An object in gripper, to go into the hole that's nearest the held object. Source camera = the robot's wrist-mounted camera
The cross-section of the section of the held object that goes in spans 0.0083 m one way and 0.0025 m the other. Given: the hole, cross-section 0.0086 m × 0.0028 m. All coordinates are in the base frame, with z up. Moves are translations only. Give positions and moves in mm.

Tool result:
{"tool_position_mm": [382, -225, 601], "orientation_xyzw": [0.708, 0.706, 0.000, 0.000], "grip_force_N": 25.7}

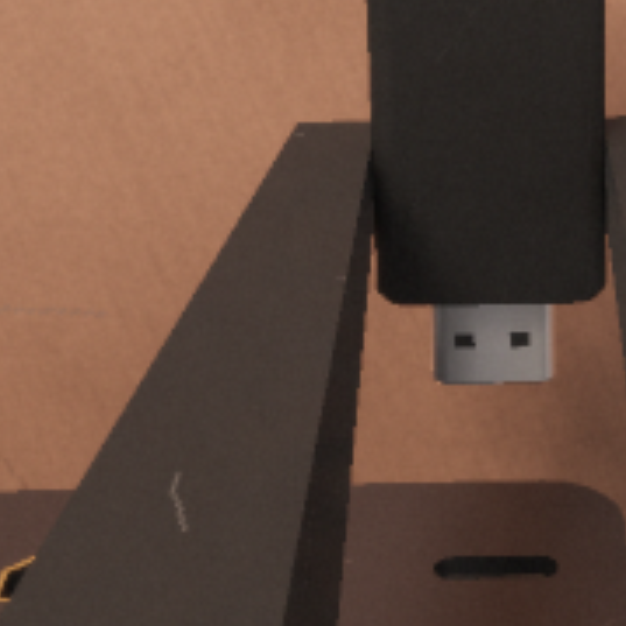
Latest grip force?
25.7 N
